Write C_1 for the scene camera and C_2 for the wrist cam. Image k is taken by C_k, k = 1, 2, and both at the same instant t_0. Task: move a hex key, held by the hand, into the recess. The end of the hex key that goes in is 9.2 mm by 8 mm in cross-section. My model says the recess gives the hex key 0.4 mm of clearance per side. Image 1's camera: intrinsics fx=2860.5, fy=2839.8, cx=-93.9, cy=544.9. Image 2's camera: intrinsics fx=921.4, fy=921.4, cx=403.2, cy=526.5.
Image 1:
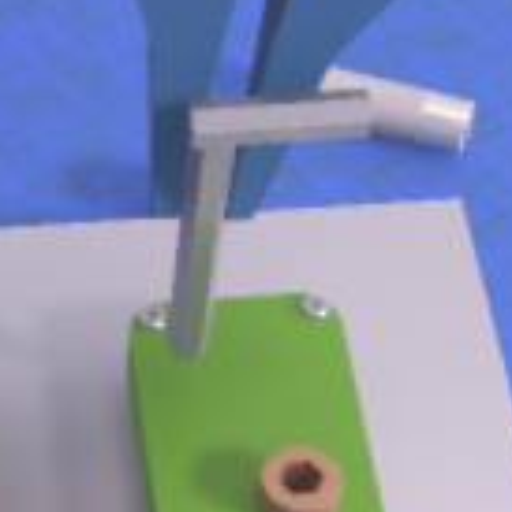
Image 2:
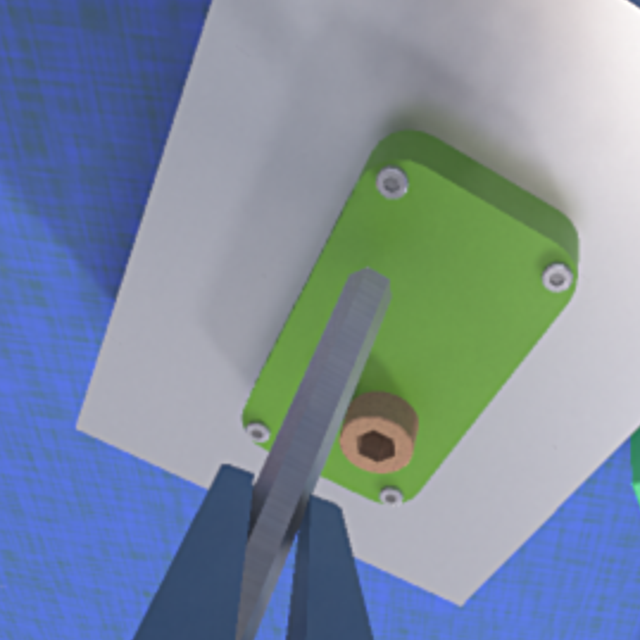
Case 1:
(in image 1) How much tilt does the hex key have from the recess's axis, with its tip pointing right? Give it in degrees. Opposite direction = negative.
-1
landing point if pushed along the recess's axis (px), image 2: (372, 282)
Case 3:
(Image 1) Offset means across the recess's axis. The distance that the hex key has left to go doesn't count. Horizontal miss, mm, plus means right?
-27.7 mm
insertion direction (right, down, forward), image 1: [0.01, 0.59, 0.81]
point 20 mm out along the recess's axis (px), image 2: (358, 508)
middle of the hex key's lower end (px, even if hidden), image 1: (186, 344)
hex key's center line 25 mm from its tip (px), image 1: (194, 284)
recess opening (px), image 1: (300, 477)
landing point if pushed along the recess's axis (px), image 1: (186, 347)
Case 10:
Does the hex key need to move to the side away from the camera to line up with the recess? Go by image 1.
No
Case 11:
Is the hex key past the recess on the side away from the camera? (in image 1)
Yes
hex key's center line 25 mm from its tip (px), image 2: (333, 374)
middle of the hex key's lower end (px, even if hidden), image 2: (371, 284)
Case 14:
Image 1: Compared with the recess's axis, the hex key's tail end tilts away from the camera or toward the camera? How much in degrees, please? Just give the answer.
10 degrees toward
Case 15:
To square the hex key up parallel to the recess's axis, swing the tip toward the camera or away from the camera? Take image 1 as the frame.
toward
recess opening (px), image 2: (375, 446)
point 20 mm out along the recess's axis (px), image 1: (310, 418)
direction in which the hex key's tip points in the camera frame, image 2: [0.25, -0.79, 0.56]
